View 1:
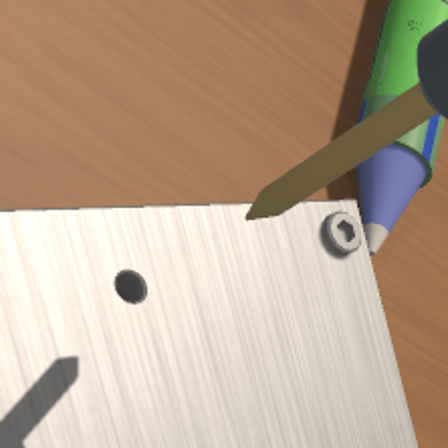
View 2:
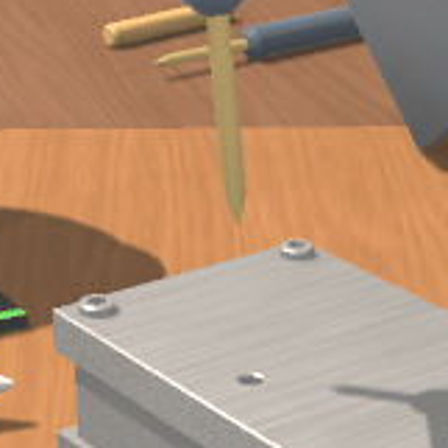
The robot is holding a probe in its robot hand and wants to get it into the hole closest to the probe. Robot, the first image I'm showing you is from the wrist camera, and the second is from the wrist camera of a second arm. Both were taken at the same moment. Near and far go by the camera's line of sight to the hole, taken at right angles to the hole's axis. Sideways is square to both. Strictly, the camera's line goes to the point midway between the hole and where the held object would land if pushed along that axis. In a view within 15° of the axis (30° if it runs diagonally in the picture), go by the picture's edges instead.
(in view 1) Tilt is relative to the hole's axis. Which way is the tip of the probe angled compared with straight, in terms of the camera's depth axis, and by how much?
Toward the camera, 4°
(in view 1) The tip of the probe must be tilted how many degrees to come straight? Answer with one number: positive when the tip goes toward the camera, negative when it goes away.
-4°
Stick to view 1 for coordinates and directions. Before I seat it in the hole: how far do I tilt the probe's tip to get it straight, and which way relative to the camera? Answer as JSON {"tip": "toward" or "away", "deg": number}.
{"tip": "away", "deg": 4}
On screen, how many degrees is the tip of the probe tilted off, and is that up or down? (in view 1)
4°, down
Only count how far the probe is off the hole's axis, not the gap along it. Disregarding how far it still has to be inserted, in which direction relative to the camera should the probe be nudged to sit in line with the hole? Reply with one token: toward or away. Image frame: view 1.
toward
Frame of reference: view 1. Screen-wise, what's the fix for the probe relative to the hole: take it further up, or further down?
Take it further down on the screen.
